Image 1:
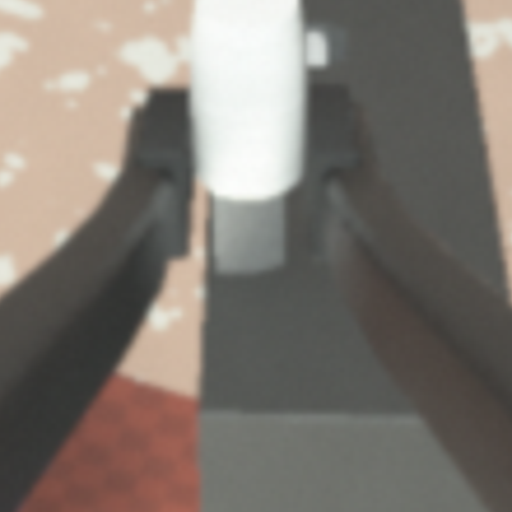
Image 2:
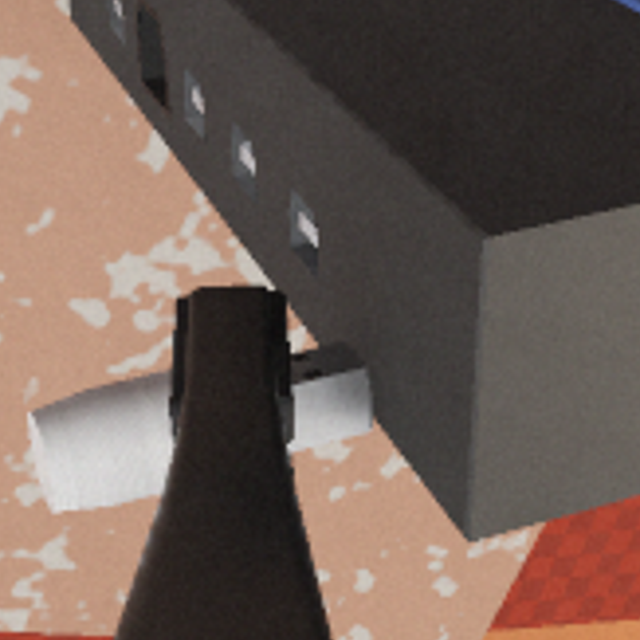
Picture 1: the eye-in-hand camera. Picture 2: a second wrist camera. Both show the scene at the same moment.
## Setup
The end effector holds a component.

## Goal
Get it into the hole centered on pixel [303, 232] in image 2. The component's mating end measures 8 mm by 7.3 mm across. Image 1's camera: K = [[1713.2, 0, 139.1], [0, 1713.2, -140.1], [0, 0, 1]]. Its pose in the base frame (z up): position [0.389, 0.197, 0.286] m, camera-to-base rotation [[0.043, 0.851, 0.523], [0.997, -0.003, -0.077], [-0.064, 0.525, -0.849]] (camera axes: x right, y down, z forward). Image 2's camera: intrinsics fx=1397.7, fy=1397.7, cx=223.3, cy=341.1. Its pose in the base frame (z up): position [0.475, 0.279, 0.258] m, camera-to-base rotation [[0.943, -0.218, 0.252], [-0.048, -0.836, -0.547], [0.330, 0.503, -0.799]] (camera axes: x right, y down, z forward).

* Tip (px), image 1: (249, 246)
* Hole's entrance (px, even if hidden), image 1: (320, 146)
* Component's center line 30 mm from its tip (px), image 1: (247, 30)
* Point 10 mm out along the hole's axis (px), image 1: (321, 80)
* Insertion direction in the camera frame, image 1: [0.04, 0.85, 0.52]
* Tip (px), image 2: (357, 382)
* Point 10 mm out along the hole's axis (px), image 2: (219, 250)
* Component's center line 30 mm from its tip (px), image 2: (80, 452)
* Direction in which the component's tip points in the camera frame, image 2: [0.94, -0.22, 0.26]
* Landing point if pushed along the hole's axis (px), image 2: (370, 379)
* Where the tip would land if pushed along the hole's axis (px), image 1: (249, 257)
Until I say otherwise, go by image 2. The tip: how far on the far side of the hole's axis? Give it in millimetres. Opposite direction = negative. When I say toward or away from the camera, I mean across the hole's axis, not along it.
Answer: -11
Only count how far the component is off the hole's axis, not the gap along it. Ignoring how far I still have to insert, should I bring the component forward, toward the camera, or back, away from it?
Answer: I should bring it back.
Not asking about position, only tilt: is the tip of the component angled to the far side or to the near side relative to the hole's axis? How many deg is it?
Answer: Far side, 0.8°
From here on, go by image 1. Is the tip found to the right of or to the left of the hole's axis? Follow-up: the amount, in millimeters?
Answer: Left, 8 mm
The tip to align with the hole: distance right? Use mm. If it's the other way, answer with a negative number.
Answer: 8
